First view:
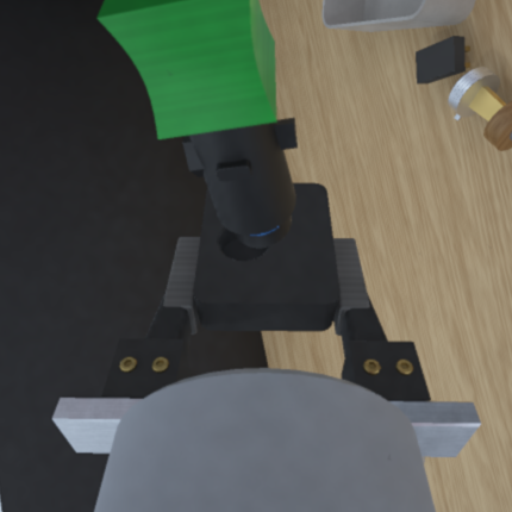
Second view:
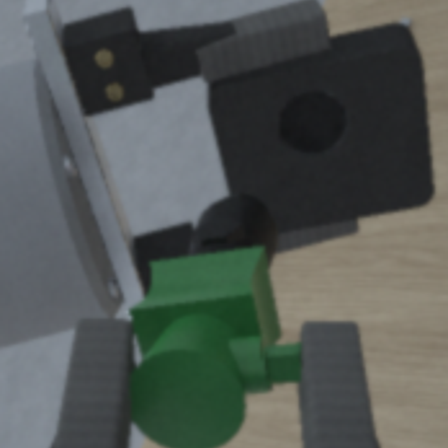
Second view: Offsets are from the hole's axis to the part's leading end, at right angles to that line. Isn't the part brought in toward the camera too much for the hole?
No
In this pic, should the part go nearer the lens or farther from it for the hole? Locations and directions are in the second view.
Nearer
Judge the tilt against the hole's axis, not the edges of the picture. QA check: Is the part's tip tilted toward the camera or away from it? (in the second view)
The tip is tilted 10° away from the camera.
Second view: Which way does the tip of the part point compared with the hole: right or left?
Right
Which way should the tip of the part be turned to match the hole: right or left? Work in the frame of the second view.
Left
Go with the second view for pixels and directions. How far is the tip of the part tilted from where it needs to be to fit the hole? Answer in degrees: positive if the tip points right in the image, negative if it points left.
+6°
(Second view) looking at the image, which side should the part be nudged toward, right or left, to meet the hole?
right
